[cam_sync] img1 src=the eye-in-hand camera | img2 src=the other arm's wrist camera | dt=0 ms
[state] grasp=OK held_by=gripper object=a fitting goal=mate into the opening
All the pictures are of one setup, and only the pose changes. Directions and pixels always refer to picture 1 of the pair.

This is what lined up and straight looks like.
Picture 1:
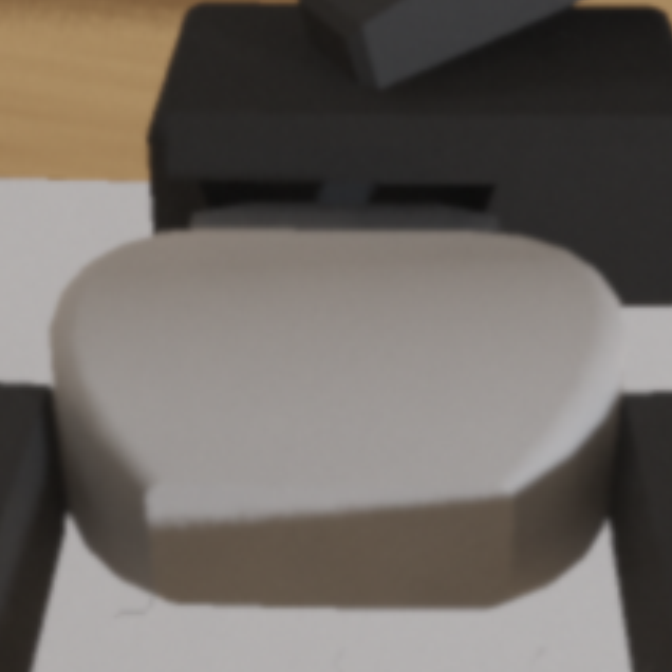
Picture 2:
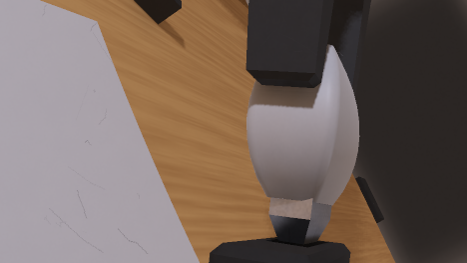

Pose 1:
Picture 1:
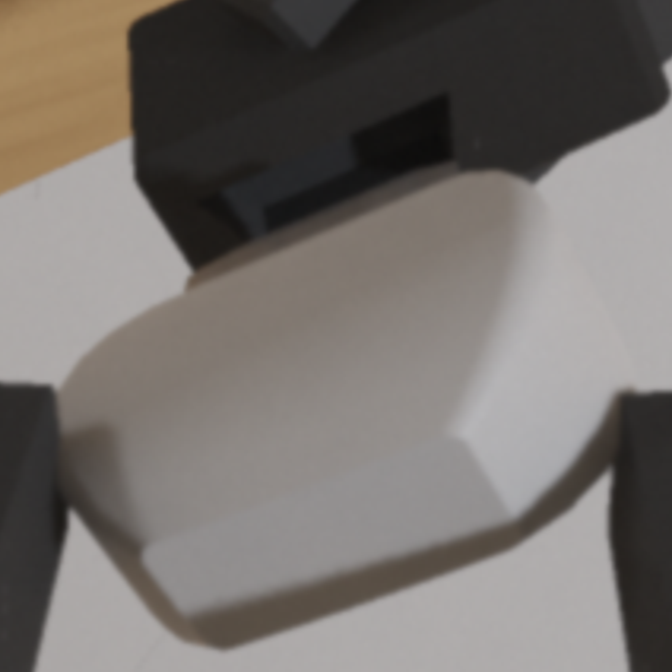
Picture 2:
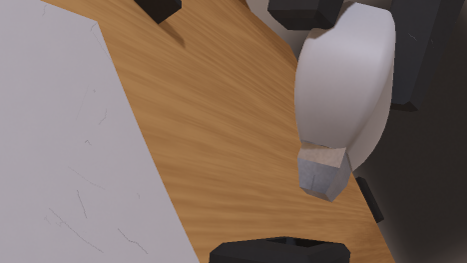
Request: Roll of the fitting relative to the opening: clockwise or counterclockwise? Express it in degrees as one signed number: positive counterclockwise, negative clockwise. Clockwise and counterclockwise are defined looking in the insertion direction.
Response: 3
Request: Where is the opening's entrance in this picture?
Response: (342, 186)

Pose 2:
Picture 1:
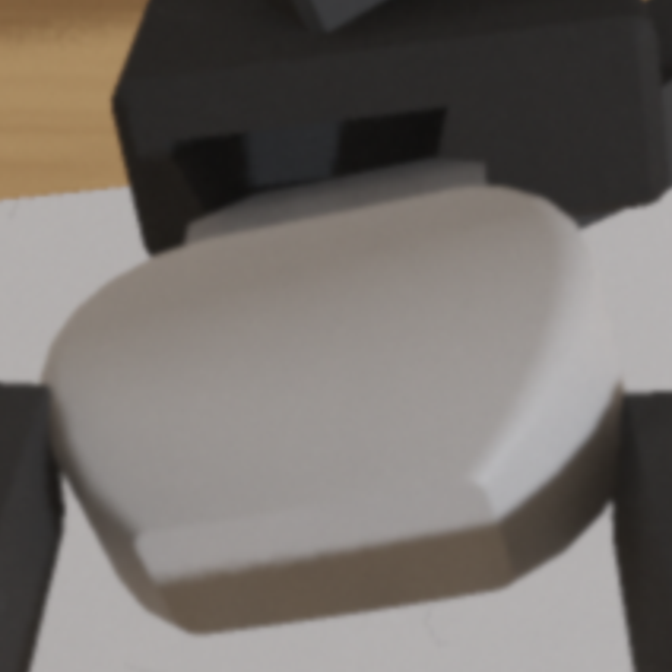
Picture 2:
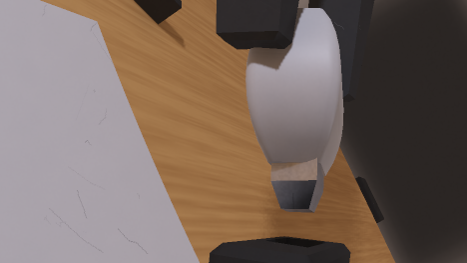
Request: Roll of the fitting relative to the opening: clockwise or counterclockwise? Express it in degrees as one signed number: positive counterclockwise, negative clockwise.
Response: 7
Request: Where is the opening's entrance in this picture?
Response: (313, 174)

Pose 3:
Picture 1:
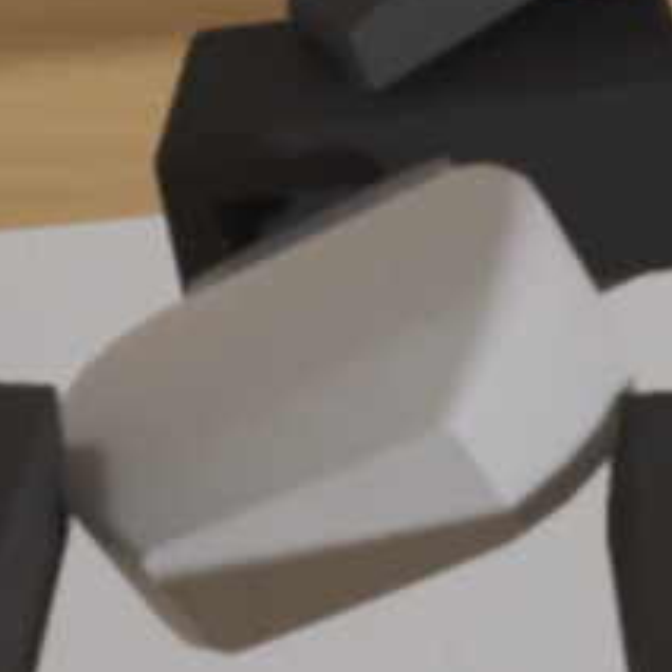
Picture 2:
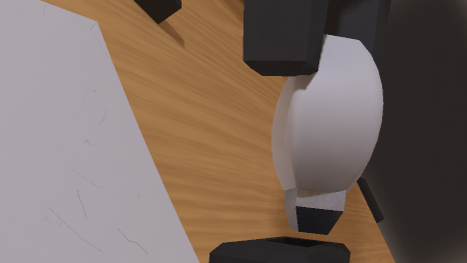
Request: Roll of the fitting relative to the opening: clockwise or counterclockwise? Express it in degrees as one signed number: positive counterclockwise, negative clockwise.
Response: 21
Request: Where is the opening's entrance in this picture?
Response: (360, 236)

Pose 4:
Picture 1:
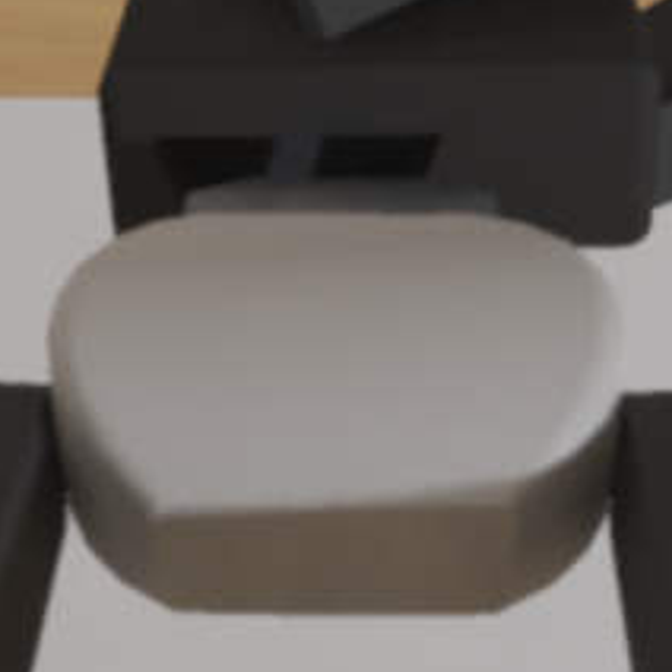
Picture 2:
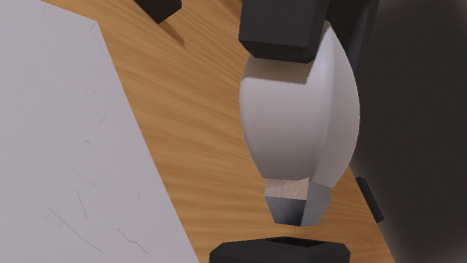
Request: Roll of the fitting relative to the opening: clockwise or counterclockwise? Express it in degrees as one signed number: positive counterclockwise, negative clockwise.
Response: -1
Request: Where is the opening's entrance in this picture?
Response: (297, 184)

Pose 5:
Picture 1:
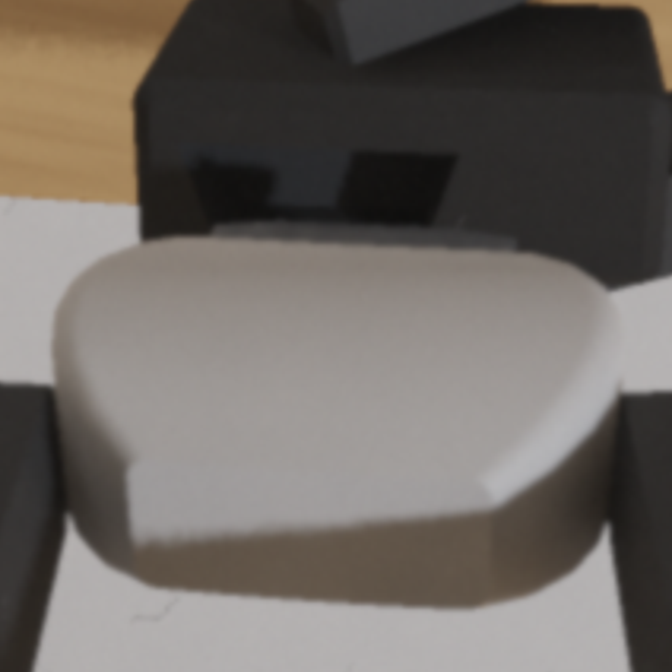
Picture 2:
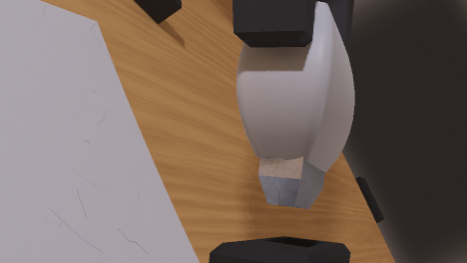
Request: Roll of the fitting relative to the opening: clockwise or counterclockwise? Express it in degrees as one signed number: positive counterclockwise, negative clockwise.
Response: 0
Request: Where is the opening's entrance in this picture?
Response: (317, 198)
